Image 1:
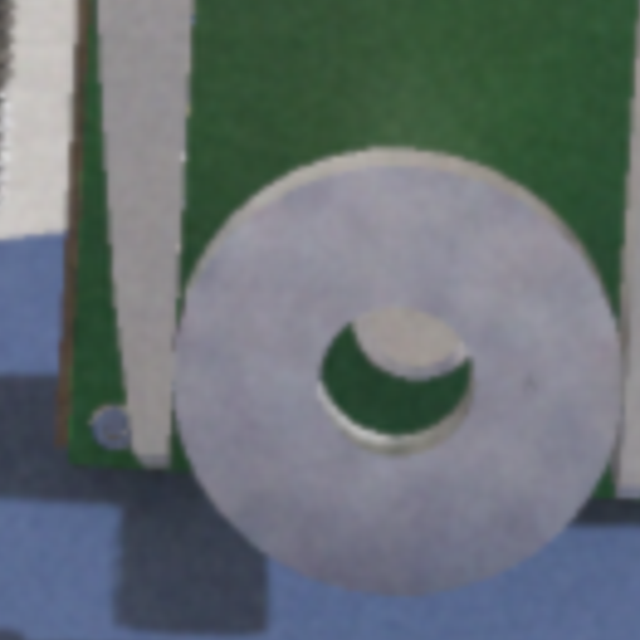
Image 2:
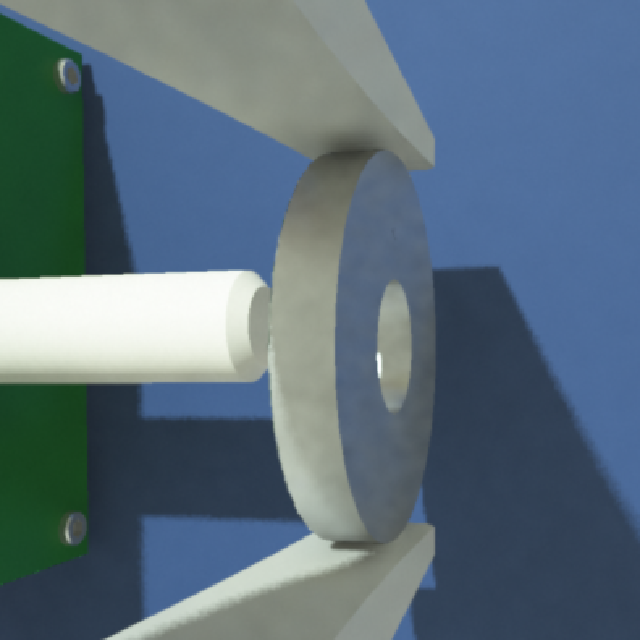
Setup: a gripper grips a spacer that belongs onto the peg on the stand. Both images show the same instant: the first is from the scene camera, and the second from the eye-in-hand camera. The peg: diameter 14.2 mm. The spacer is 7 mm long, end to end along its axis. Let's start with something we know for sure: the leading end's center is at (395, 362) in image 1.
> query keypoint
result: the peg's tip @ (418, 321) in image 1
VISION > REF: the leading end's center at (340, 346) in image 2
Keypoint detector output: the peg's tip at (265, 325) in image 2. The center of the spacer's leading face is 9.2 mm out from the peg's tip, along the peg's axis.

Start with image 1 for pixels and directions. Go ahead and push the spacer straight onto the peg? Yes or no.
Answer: No. Move the spacer 0.003 m right and 0.002 m closer to the camera. Then push it straight on.
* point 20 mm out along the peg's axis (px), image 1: (426, 369)
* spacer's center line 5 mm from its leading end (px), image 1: (396, 376)
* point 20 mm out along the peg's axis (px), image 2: (418, 322)
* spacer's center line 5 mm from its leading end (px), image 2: (378, 346)
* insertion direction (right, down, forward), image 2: [-0.97, 0.01, 0.26]
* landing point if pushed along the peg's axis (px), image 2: (273, 347)
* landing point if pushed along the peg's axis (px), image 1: (392, 340)

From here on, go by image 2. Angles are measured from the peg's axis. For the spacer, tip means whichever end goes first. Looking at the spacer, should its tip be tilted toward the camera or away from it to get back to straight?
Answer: away

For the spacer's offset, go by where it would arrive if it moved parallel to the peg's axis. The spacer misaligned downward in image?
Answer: Yes

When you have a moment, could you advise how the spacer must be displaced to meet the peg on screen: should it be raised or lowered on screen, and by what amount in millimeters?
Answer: Raised, 3 mm
